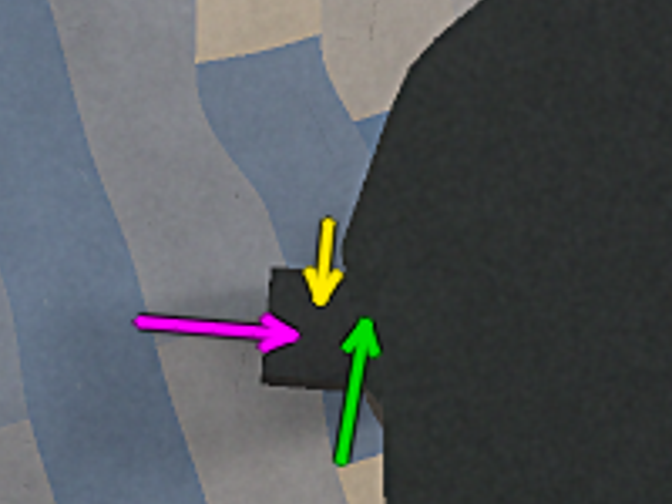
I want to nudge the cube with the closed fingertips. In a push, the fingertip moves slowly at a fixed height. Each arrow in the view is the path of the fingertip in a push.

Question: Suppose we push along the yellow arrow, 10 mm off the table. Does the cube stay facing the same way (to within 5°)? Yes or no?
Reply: Yes
